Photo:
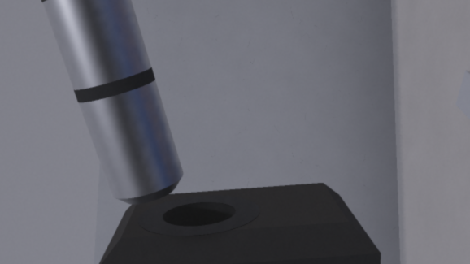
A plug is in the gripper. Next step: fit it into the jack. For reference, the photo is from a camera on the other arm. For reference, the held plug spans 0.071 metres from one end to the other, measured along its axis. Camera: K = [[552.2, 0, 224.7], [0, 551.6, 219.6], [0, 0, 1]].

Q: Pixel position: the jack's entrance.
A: (199, 213)
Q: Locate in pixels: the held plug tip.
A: (150, 193)
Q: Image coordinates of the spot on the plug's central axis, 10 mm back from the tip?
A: (112, 77)
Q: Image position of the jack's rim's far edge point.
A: (196, 203)
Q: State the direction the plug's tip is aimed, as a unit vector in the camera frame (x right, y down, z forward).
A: [0.25, 0.90, 0.37]
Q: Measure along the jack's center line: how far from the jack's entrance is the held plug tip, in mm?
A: 2.8 mm
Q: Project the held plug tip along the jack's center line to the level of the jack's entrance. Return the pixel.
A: (154, 224)
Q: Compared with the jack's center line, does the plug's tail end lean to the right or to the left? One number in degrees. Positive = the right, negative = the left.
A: -11
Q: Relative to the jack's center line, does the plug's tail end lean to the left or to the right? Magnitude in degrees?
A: 11° left
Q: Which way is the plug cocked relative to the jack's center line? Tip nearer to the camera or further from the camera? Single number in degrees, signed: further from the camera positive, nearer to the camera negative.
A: 2
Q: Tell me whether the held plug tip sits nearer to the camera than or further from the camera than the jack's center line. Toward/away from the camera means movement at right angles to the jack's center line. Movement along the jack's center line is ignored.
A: nearer
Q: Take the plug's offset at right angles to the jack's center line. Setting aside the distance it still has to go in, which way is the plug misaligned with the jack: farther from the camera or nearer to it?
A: Nearer
